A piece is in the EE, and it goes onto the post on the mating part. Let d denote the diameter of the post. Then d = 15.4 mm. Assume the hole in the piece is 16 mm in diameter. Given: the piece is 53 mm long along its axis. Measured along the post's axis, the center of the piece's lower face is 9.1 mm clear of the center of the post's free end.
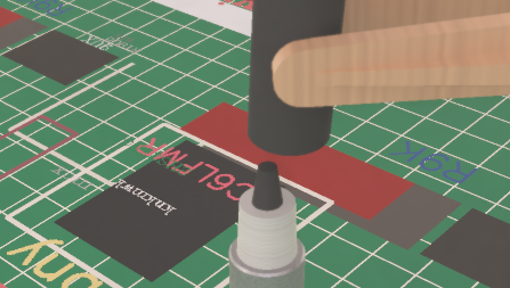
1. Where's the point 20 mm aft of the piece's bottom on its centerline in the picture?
(294, 55)
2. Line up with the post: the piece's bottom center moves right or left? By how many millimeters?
4.7 mm left
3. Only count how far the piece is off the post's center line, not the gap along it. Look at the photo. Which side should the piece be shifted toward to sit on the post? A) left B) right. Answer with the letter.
A
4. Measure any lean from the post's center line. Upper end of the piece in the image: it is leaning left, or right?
right
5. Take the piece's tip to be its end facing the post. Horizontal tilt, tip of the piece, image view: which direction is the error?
Left
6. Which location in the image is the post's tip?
(267, 166)
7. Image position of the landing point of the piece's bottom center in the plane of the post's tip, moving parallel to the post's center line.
(287, 165)
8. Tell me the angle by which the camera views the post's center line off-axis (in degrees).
56
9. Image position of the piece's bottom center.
(288, 133)
